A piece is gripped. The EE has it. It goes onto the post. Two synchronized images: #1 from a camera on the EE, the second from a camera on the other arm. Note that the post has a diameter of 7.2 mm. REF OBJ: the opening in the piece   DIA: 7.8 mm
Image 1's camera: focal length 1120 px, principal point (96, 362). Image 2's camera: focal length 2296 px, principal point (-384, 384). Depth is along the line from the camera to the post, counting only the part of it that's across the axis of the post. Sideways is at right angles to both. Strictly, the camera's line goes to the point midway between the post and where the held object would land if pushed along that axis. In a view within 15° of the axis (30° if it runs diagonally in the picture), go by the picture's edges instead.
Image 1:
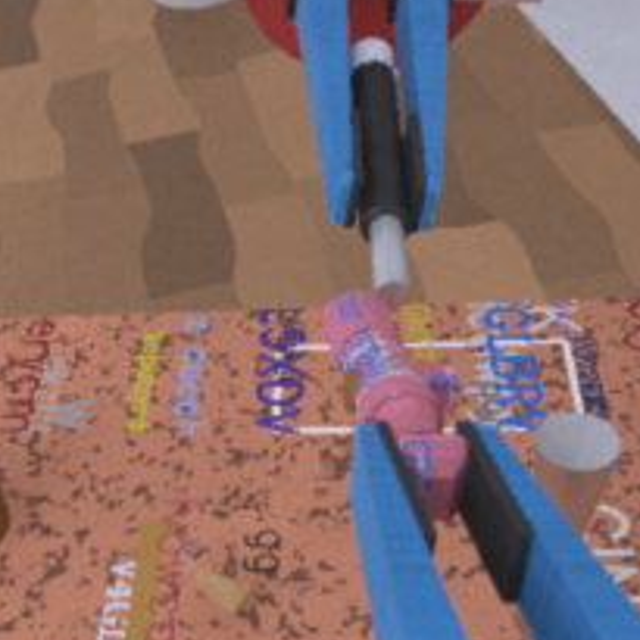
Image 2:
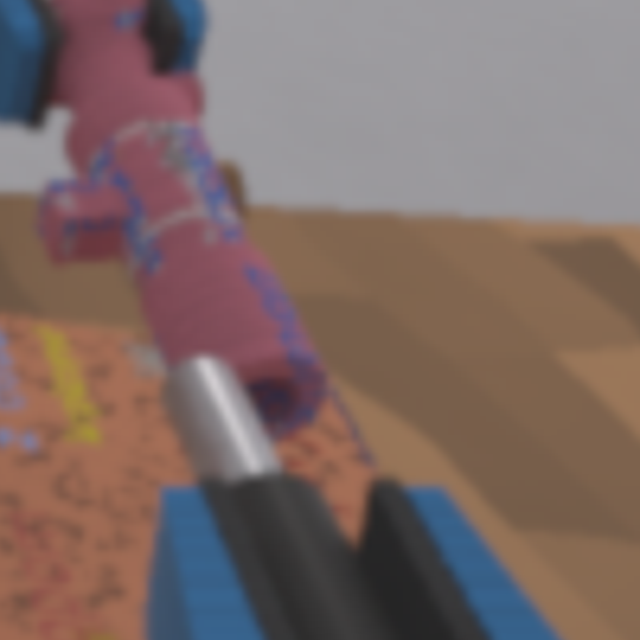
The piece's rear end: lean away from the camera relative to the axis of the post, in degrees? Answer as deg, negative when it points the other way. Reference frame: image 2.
-17
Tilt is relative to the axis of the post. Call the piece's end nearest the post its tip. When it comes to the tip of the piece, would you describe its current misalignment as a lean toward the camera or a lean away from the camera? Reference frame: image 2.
Away
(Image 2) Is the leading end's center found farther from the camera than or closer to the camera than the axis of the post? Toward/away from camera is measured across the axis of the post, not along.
farther
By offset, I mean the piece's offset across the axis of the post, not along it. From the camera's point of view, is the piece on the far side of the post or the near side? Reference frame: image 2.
The far side
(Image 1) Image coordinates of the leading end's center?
(353, 318)
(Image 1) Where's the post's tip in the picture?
(392, 294)
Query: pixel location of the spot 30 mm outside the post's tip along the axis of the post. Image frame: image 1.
(402, 398)
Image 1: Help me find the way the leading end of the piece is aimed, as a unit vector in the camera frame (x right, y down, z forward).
[-0.01, -0.48, 0.88]
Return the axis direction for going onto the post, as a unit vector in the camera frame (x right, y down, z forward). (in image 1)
[0.13, -0.69, 0.71]
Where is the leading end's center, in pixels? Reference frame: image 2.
(261, 405)
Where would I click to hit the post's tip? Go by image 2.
(198, 391)
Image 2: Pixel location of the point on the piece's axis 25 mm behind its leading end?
(178, 234)
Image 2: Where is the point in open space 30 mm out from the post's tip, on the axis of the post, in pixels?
(130, 248)
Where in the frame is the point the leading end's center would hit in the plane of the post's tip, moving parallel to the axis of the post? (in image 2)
(272, 426)
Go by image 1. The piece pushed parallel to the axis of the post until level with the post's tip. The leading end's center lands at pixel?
(352, 306)
